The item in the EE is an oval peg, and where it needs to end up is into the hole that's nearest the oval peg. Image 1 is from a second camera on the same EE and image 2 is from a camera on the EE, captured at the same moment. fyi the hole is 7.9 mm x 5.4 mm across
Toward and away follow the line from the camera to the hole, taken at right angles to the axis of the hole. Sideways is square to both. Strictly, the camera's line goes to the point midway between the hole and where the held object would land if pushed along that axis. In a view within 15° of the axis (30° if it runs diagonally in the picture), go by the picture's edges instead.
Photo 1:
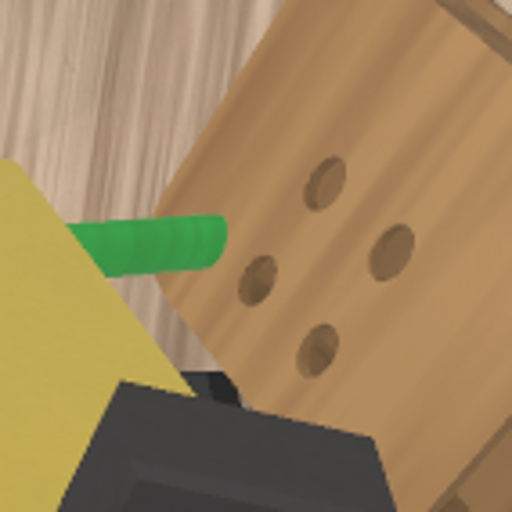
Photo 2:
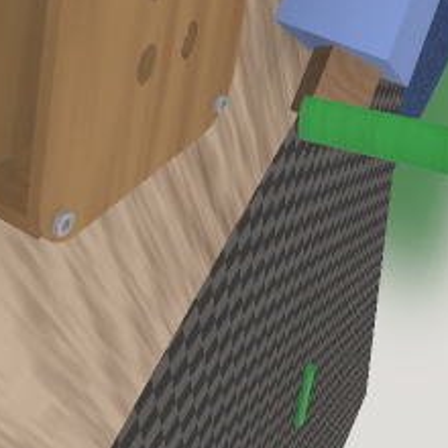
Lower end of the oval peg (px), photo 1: [210, 241]
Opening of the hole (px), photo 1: [390, 253]
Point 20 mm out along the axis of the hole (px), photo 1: [282, 239]
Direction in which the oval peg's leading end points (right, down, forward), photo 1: [0.86, -0.07, 0.51]
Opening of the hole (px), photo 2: [147, 64]
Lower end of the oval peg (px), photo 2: [304, 117]
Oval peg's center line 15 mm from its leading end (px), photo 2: [394, 138]
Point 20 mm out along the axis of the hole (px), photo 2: [246, 106]
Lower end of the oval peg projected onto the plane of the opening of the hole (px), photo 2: [150, 53]
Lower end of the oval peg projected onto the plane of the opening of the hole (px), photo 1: [378, 262]
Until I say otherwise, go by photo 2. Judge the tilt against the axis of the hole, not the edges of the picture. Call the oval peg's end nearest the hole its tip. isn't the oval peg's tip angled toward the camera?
no
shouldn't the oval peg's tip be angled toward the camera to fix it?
yes
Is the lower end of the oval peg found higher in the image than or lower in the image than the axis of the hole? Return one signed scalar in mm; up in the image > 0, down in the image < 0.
1.9
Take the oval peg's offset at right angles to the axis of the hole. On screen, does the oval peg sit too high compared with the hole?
Yes
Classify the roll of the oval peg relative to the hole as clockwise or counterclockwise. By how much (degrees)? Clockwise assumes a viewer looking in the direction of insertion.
4° clockwise
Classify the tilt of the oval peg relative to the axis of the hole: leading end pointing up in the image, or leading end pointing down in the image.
Down
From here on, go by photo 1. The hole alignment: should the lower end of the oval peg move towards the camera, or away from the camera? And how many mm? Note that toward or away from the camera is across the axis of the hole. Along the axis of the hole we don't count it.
1.5 mm towards
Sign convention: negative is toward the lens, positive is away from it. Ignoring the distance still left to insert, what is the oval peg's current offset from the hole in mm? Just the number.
1.5
